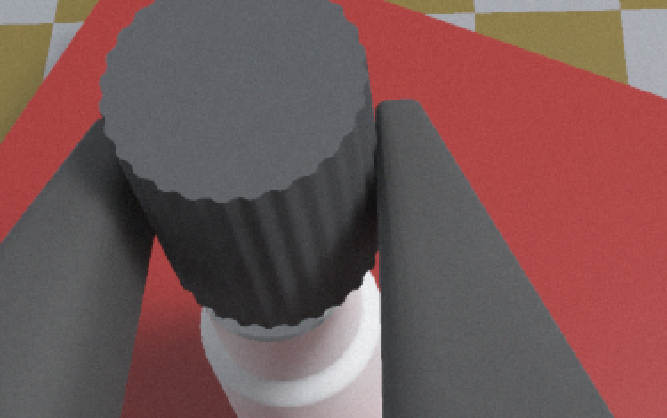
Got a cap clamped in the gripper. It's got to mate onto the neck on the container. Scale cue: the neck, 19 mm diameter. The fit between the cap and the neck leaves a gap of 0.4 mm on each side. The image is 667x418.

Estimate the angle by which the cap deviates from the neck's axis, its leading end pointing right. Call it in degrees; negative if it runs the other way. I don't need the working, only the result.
0
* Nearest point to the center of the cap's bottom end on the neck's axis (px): (256, 210)

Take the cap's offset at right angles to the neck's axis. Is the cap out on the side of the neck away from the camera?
No

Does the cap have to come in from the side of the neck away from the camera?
No
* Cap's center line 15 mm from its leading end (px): (256, 157)
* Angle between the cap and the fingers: 67 degrees
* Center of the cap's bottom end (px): (275, 221)
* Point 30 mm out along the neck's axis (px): (234, 142)
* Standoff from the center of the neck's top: 15 mm
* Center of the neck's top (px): (273, 262)
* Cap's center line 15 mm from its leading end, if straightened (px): (256, 157)
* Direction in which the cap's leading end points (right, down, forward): [0.08, 0.54, 0.84]
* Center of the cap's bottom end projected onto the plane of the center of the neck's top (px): (290, 273)

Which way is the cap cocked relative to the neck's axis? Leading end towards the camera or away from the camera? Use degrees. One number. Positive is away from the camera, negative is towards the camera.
0
